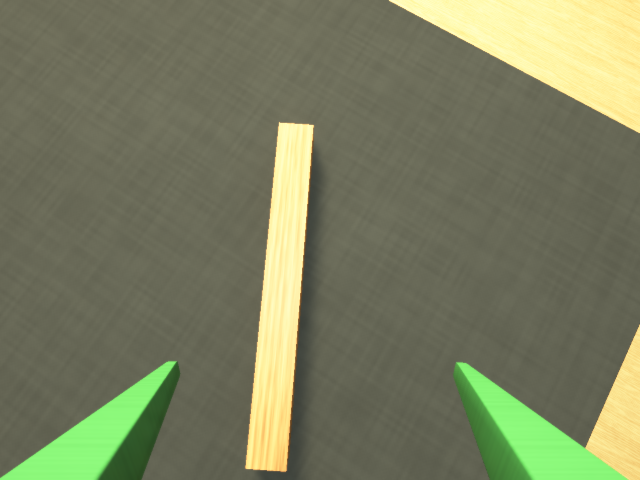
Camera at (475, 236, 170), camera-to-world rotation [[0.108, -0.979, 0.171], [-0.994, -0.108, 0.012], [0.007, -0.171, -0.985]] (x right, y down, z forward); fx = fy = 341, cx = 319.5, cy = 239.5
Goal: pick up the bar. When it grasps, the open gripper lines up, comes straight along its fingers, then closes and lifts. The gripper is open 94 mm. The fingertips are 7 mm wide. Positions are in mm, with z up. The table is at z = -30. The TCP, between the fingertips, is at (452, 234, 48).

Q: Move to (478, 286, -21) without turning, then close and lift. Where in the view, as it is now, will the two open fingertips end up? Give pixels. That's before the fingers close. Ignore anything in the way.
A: (143, 282) and (313, 284)

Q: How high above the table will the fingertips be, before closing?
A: 9 mm

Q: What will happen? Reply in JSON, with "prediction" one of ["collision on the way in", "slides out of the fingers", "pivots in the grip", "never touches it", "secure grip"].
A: {"prediction": "secure grip"}

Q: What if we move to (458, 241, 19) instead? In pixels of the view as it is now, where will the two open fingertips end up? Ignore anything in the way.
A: (192, 336) and (411, 338)

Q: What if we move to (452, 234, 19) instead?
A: (206, 354) and (427, 355)

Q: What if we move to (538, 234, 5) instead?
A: (243, 174) and (427, 175)

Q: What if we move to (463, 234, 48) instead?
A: (185, 332) and (455, 334)

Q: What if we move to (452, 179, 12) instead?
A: (332, 365) and (543, 366)

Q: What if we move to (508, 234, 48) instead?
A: (206, 206) and (460, 208)

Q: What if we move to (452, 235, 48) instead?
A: (174, 367) and (449, 368)

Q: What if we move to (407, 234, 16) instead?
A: (190, 465) and (419, 466)
